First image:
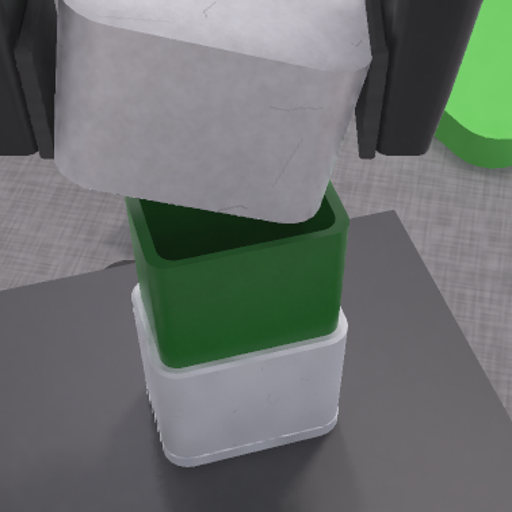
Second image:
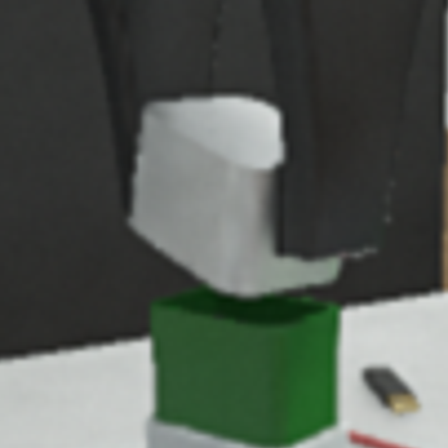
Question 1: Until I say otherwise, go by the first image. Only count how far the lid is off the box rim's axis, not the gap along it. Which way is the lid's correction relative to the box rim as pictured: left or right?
Right
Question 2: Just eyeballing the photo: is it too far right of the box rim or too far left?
It's too far left.
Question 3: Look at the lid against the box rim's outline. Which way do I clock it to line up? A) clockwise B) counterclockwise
B
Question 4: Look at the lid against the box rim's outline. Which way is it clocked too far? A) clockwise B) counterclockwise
A
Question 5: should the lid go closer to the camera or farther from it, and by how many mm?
closer to the camera, 1.6 mm
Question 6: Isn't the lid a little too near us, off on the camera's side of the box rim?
No
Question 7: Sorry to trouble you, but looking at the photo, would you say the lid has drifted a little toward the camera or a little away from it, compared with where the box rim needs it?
away
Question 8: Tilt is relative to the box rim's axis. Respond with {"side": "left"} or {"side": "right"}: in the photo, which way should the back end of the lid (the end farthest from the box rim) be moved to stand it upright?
{"side": "left"}
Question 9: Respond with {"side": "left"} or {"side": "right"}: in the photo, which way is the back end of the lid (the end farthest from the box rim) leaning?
{"side": "right"}
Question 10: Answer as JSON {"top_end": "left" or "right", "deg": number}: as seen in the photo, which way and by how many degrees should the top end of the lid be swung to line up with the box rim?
{"top_end": "left", "deg": 12.7}
